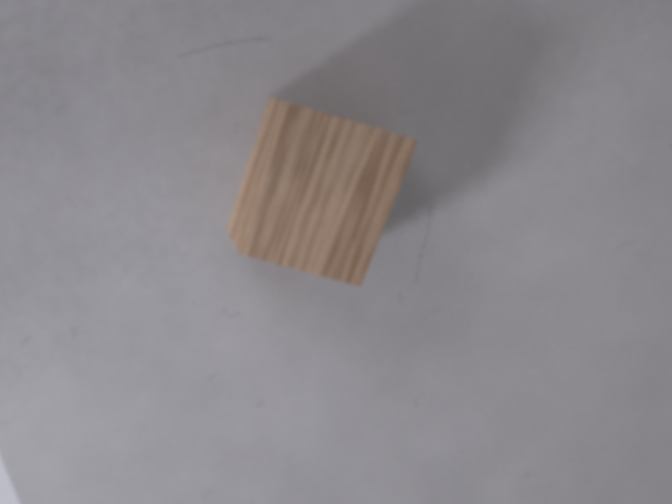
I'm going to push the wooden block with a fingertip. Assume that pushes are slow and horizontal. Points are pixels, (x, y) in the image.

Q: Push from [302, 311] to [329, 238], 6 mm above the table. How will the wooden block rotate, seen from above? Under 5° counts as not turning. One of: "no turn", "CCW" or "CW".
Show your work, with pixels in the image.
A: In the image, it goes mostly up.
The center of mass is at [313, 189]. Projected to the push's height, it's at [305, 183].
The push's line passes right of the center of mass.
Pushing up, right of the center of mass, turns it counterclockwise.
Answer: CCW
